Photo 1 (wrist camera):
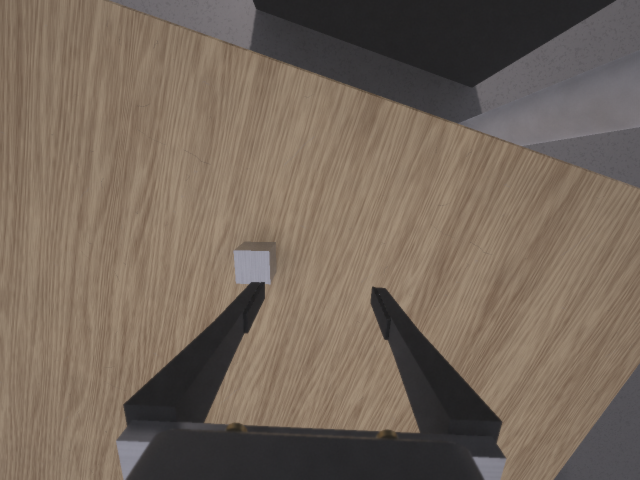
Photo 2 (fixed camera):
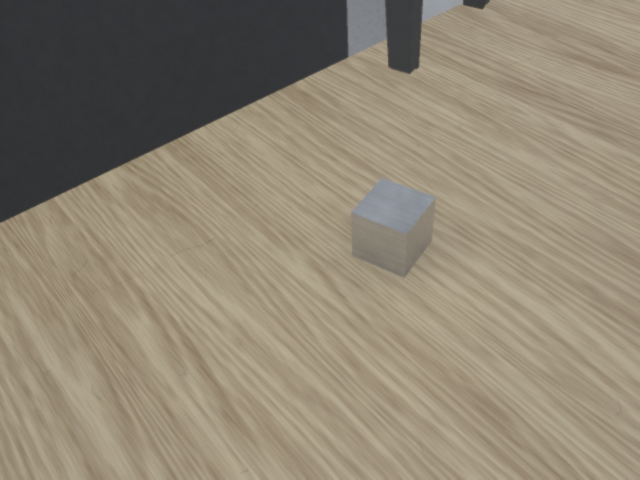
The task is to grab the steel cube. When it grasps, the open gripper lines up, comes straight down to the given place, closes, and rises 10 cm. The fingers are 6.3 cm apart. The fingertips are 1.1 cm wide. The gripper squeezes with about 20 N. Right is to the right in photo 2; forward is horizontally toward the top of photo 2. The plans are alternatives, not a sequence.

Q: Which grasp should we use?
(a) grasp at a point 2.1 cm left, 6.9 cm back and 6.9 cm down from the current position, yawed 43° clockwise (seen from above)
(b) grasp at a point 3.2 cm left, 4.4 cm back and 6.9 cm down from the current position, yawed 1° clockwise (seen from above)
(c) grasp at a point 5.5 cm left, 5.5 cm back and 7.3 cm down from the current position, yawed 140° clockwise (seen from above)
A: (b)
